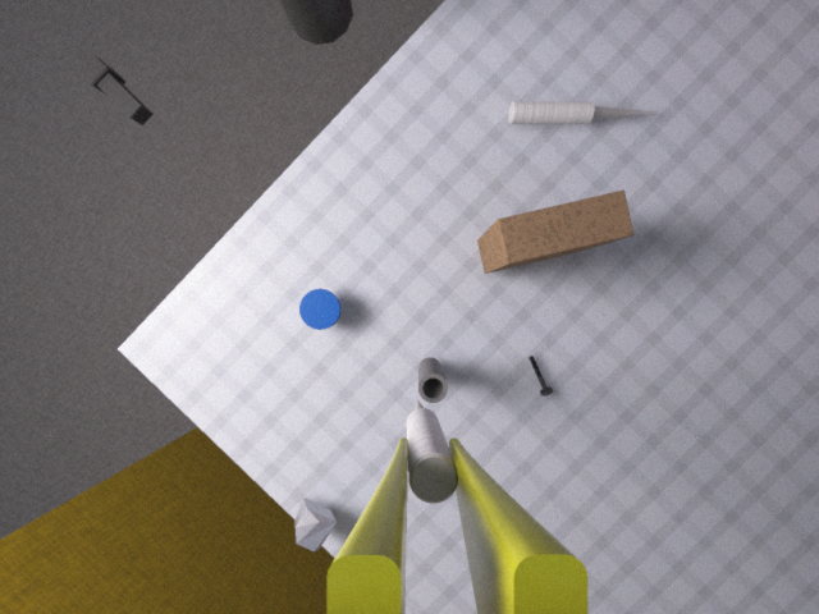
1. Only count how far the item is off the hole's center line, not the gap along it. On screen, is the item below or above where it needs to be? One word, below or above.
below
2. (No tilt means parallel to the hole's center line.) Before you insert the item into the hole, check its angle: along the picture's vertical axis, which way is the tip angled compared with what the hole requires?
Down
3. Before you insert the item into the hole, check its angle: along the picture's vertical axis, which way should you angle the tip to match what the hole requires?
Up
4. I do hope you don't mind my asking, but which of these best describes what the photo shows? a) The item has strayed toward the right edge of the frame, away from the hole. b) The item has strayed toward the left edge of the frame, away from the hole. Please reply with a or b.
b
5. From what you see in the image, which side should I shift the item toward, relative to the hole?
The right
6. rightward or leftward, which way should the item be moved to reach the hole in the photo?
rightward
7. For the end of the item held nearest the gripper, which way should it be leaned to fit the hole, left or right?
left
